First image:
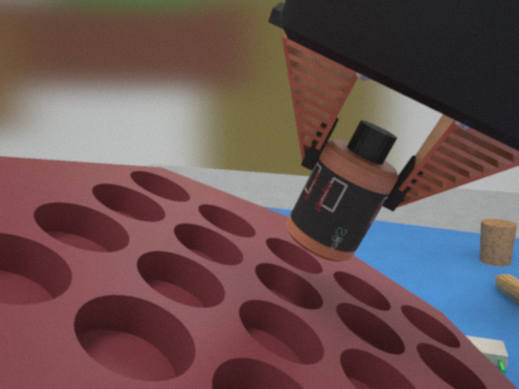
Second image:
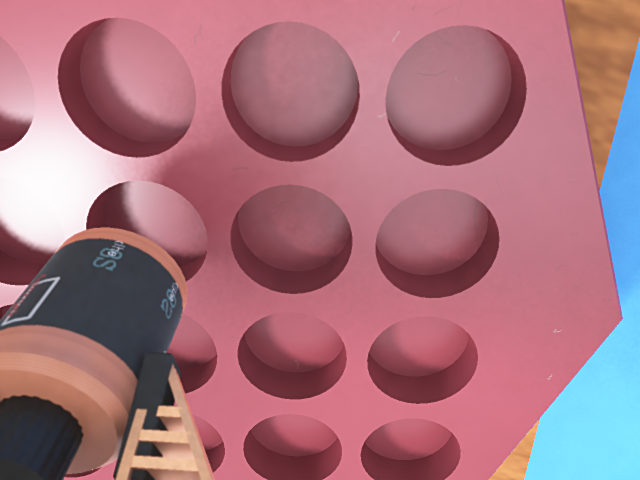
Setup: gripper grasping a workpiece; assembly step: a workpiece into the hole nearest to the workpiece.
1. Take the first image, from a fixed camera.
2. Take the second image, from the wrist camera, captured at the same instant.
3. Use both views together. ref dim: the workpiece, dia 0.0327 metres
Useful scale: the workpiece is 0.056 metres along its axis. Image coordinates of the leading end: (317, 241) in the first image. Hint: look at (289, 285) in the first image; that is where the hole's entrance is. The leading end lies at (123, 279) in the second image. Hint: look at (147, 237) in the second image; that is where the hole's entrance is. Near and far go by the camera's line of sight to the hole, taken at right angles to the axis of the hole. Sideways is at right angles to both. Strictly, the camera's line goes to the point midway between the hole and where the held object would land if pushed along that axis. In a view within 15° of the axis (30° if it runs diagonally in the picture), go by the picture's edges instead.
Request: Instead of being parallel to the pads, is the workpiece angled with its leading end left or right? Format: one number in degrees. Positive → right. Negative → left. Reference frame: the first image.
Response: 1
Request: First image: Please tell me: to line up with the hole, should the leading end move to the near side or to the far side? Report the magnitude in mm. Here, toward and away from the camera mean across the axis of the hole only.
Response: 0.9 mm to the near side
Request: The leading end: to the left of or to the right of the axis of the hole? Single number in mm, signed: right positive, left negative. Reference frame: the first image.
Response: 1.7
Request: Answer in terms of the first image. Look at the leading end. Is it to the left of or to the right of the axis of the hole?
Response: right
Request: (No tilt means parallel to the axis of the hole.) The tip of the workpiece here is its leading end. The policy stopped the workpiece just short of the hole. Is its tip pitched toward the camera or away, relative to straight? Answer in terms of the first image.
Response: Its tip is pitched away from the camera.
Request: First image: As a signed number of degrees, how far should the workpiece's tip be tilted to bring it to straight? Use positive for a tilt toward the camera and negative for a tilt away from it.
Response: +7°
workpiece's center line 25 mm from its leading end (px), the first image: (343, 194)
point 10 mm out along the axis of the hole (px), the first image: (299, 266)
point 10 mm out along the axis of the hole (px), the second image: (135, 254)
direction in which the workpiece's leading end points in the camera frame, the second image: [0.06, -0.55, 0.84]
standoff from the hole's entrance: 24.2 mm
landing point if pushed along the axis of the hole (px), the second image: (153, 236)
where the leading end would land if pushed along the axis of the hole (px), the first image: (292, 286)
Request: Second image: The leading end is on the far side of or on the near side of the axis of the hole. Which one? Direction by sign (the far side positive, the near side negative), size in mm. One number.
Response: -1.5
